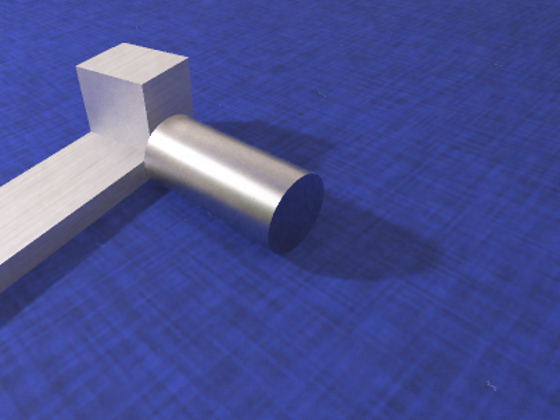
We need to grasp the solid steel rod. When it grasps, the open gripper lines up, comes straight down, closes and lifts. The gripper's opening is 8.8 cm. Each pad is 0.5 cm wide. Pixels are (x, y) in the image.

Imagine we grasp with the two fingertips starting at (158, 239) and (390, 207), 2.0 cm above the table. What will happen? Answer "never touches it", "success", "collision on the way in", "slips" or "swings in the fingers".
slips
